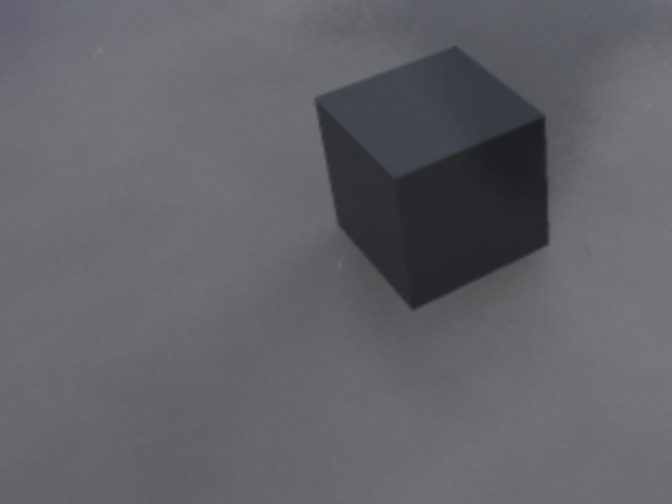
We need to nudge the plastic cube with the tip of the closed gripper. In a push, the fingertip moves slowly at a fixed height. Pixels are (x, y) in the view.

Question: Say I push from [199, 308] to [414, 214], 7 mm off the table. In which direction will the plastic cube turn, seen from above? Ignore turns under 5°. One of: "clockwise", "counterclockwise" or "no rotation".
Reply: no rotation

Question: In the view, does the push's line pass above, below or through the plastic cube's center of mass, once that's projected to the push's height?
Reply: Through it

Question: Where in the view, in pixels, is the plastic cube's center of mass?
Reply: [435, 173]

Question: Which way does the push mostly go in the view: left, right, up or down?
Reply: right
